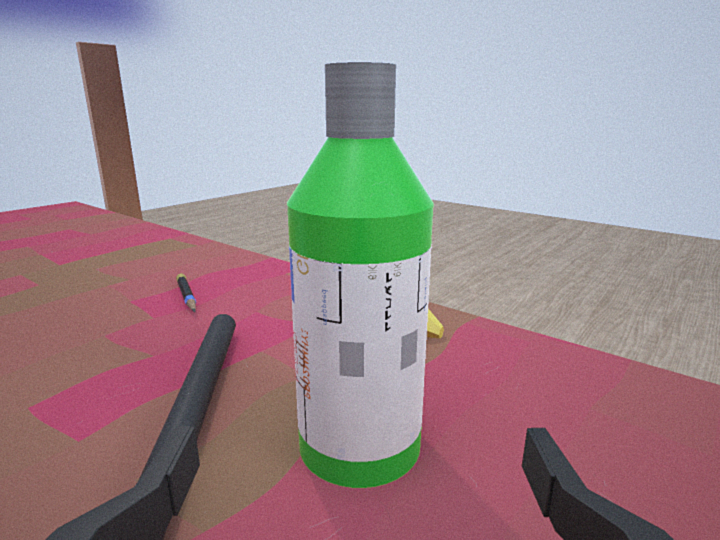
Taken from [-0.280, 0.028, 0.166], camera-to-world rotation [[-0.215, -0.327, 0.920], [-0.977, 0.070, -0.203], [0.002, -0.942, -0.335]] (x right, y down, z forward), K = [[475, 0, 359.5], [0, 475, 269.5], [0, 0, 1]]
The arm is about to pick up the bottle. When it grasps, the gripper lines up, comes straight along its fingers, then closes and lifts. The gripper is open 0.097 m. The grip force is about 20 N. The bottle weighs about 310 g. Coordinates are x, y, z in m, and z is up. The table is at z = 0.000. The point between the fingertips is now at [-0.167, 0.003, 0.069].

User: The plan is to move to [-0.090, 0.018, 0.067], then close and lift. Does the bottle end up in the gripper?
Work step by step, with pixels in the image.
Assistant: Open fingertips: [180, 338] and [399, 339]
Their height above the table: 0.067 m
Way in: a finger hits the bottle at [402, 365].
Answer: No
